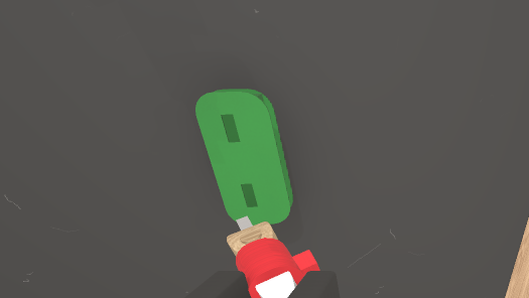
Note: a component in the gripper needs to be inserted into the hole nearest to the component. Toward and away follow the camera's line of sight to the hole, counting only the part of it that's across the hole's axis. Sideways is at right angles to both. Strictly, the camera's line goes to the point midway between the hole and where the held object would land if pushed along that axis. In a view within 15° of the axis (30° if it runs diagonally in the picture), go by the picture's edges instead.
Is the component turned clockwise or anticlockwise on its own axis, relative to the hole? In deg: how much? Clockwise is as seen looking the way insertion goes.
11° anticlockwise

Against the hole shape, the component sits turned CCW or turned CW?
CCW

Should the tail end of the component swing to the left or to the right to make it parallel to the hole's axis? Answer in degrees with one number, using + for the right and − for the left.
-17

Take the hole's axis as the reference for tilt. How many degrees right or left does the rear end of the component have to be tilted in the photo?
17° left.

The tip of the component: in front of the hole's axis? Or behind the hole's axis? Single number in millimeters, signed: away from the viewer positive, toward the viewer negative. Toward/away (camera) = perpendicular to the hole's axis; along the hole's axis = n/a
2.0

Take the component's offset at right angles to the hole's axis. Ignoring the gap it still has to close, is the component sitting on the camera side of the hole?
No
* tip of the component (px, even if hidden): (247,229)
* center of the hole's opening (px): (249,195)
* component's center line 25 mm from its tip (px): (260,254)
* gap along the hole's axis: 29.9 mm
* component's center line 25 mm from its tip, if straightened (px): (234,254)
